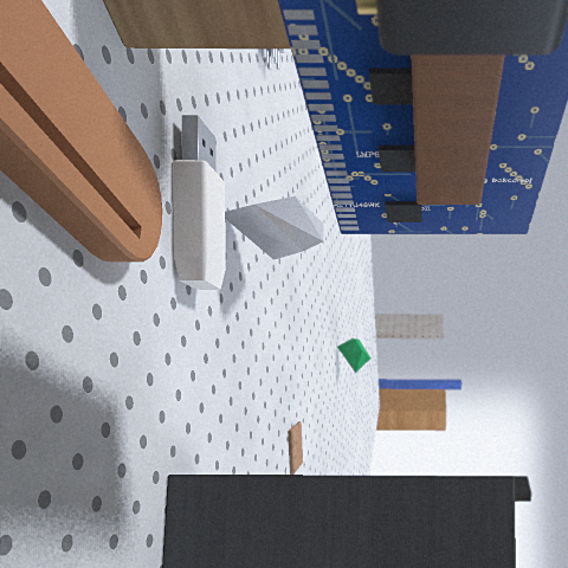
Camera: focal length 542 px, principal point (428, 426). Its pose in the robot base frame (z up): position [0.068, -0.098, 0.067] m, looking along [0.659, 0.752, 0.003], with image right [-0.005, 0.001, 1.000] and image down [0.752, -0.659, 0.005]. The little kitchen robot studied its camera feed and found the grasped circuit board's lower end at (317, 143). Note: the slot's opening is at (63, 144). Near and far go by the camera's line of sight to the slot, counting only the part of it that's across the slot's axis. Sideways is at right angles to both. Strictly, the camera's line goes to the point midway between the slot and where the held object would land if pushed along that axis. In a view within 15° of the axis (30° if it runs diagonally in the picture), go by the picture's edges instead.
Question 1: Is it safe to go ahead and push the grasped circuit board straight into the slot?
Yes. It's lined up and straight, so push it straight in.

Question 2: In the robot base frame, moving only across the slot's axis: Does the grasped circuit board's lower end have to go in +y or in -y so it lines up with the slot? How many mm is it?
0.3 mm +y

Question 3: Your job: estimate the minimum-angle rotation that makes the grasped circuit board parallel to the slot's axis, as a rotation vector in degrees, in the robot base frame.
[0, 0, 0]

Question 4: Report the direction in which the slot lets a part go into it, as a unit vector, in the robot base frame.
[0.00, 0.00, -1.00]

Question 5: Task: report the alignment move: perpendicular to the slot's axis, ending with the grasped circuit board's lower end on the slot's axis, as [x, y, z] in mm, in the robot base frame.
[0.5, 0.3, 0.0]

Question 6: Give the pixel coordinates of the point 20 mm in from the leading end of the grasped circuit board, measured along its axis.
(440, 143)

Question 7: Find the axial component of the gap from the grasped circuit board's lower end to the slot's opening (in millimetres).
41.5

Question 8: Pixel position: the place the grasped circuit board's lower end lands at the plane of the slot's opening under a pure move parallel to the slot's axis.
(60, 141)
